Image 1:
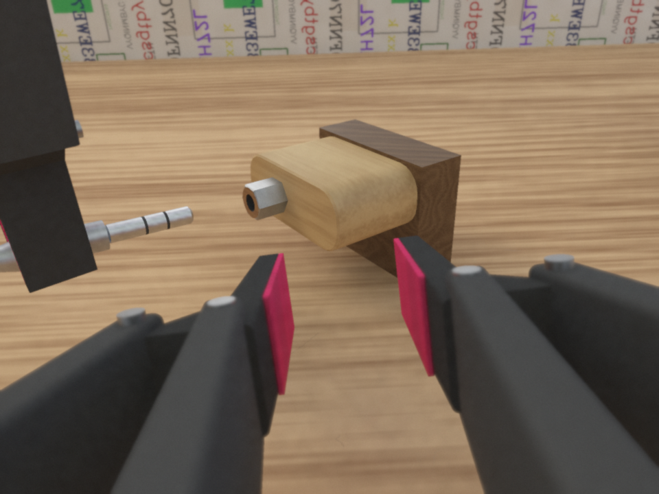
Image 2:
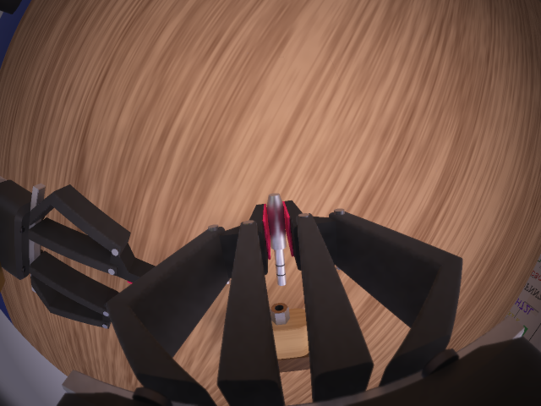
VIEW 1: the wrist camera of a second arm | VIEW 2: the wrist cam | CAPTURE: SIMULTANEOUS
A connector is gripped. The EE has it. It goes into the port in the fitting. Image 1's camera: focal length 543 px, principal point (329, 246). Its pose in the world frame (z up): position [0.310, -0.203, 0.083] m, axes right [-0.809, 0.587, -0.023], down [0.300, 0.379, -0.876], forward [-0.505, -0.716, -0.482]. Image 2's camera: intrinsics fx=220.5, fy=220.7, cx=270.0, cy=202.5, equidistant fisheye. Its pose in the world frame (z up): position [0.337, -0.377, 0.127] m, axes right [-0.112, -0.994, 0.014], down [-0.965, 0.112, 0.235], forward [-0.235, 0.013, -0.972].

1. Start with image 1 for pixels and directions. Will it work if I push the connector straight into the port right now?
No. Swing the connector's rear end 2.6 degrees down in the image, pivoting on its tip. Shift the connector 2 mm down in the image and 3 mm towards the camera. Then push it straight in.
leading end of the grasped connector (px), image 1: (191, 214)
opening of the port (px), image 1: (250, 202)
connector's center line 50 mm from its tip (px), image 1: (39, 250)
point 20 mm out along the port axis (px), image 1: (200, 217)
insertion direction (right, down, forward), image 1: [0.81, -0.30, 0.50]
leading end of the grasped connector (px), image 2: (281, 284)
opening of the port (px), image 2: (279, 307)
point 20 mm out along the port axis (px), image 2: (276, 286)
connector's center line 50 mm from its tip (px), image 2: (276, 216)
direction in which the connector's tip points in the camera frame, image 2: [0.09, 0.96, 0.27]
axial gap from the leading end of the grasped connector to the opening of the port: 22 mm
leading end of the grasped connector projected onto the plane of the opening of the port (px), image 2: (284, 307)
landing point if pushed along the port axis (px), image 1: (245, 198)
